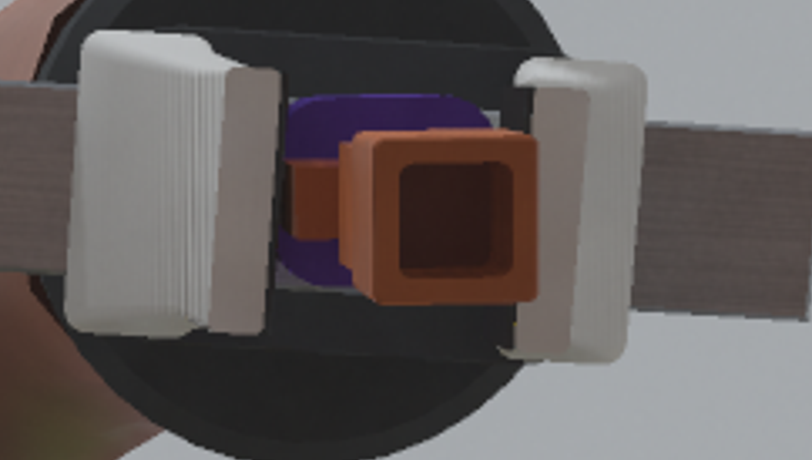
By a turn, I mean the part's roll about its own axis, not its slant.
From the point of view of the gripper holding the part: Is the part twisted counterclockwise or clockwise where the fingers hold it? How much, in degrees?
5 deg clockwise
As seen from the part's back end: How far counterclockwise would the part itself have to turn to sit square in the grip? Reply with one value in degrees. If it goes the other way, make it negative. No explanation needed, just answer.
5
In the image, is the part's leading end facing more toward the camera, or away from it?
toward
